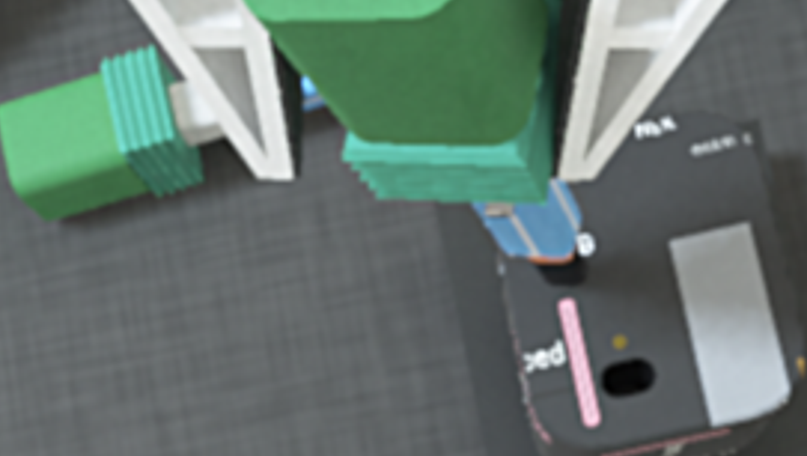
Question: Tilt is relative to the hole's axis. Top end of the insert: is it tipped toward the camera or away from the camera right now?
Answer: toward
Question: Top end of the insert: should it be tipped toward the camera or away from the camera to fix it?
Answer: away
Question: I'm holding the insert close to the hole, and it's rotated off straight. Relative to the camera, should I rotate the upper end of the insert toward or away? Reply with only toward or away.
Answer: away
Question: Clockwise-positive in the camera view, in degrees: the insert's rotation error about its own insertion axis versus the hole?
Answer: 22°
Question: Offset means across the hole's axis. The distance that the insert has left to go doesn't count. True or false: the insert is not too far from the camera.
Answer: False
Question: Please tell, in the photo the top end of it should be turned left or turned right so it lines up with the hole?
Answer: right
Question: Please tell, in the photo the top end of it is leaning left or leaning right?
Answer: left
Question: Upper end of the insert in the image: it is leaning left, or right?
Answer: left
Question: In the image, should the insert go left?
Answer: No
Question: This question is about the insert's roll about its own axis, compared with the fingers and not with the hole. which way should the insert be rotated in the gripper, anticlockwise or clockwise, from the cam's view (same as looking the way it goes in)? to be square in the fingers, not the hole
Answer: anticlockwise
